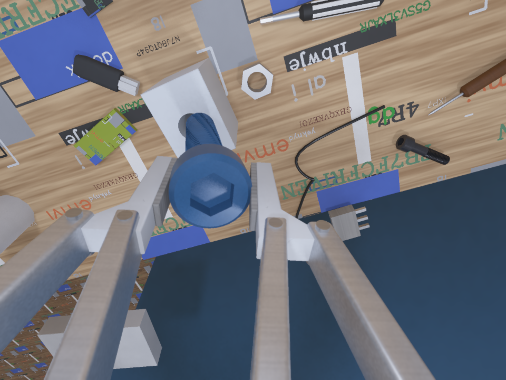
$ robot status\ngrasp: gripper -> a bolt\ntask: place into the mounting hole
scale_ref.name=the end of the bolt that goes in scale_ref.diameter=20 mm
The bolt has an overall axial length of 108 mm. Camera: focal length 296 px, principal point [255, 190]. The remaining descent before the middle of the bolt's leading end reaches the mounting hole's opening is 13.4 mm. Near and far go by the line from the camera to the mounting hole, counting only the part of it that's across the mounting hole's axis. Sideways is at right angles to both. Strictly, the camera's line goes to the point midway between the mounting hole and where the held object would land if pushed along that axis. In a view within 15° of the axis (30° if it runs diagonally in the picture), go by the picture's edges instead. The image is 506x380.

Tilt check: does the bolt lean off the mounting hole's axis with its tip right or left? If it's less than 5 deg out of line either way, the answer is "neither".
left
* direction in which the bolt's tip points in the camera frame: [-0.20, -0.42, 0.88]
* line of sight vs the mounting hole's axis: 20 deg
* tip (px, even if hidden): [200, 126]
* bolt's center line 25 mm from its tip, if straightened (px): [194, 139]
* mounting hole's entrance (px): [192, 126]

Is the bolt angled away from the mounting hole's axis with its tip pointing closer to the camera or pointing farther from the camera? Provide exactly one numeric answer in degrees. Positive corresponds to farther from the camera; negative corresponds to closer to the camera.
9
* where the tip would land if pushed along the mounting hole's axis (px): [202, 120]

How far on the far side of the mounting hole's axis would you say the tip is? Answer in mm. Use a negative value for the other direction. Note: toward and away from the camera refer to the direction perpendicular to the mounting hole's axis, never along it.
-8.1
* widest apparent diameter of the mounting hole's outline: 29 px
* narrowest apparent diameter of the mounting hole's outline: 26 px
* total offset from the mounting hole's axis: 9.5 mm
